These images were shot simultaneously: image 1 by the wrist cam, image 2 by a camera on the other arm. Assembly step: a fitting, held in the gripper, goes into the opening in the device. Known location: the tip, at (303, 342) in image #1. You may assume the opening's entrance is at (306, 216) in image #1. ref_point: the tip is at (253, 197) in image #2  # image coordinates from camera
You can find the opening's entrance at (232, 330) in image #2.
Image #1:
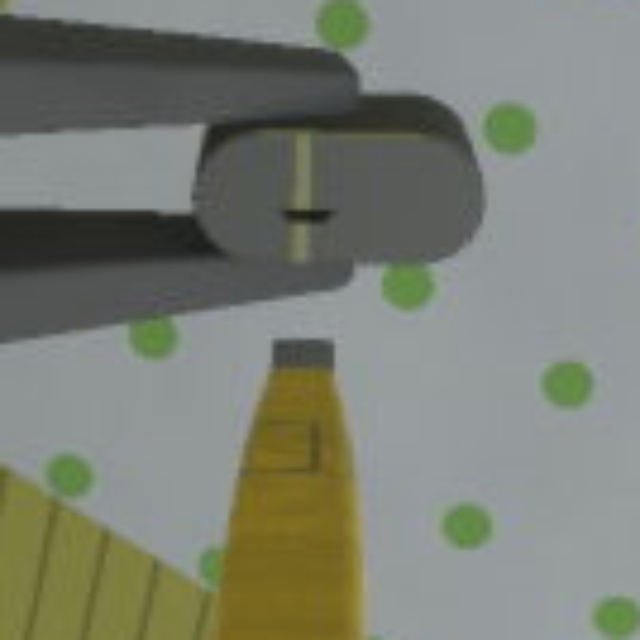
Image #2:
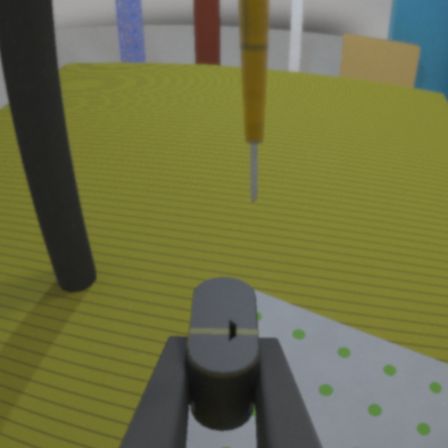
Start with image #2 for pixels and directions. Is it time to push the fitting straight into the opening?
No. Swing the fitting's tail end 2° to the right, pivoting on its tip. Move the fitting 0.23 cm to the left. Then push it straight in.
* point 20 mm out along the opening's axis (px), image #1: (306, 290)
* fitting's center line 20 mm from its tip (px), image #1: (299, 436)
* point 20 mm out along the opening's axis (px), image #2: (236, 230)
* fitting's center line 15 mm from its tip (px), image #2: (253, 95)
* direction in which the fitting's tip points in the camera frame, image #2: [0.02, 0.83, 0.55]
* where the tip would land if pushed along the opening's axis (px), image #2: (246, 330)
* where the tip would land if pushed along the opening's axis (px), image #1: (304, 240)

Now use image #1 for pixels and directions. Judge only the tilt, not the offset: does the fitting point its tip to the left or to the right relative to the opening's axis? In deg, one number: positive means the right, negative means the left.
1
